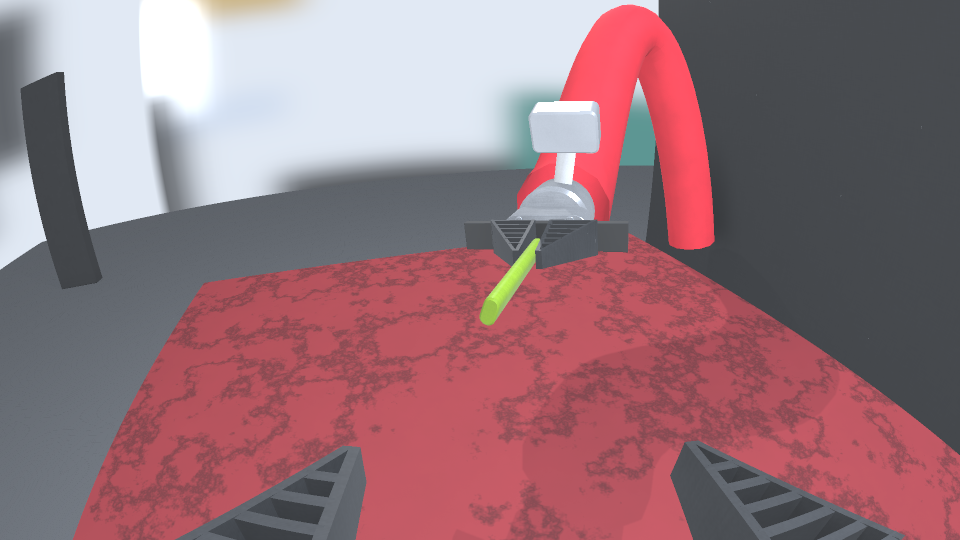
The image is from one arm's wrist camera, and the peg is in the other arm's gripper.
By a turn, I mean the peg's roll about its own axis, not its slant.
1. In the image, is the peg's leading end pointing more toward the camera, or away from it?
Toward

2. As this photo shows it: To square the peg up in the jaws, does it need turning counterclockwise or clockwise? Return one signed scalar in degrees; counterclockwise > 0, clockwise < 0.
22

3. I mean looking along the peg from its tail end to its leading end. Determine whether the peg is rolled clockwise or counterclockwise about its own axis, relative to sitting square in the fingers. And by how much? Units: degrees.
22 deg counterclockwise
